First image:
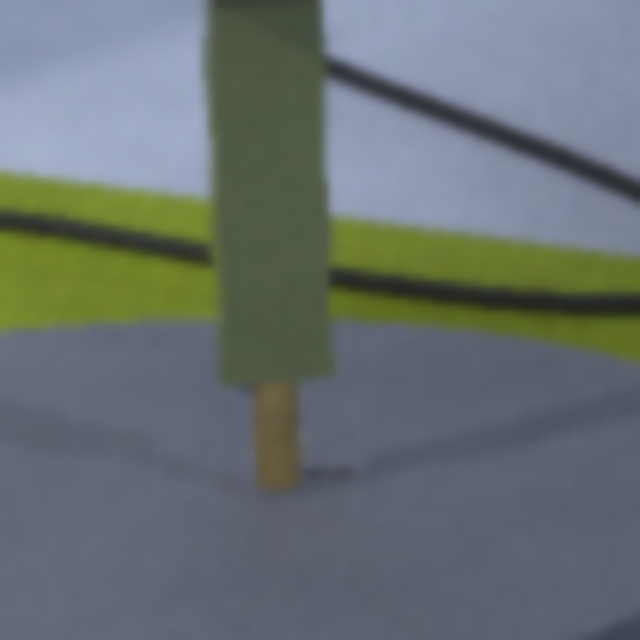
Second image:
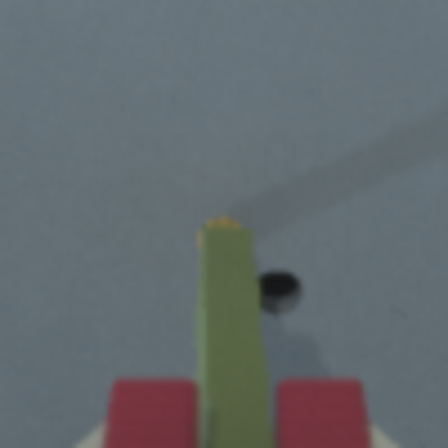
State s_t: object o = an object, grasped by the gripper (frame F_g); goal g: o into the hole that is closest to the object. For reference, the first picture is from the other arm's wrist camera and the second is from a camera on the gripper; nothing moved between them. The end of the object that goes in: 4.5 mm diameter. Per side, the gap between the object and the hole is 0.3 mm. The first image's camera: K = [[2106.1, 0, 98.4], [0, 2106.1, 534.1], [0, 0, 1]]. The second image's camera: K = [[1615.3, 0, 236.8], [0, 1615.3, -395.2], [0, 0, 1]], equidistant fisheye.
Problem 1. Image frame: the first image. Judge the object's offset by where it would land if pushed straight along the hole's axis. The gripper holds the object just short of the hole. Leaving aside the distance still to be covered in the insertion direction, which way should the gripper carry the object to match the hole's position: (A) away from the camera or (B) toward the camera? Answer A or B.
A
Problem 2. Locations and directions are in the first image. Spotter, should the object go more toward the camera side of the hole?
No
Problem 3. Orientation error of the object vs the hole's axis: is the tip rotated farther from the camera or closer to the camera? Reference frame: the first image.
closer
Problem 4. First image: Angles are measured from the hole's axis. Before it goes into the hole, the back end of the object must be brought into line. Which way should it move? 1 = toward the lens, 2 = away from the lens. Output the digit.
1
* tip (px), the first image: [278, 484]
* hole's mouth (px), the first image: [327, 472]
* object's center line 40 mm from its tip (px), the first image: [264, 63]
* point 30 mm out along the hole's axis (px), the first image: [313, 172]
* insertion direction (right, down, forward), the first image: [0.08, 0.95, 0.30]
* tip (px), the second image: [221, 237]
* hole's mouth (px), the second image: [277, 292]
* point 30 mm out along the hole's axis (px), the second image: [285, 426]
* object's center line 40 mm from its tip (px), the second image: [230, 429]
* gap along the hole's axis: 1.1 mm
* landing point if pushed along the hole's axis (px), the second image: [221, 233]
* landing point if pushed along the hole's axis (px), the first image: [279, 495]
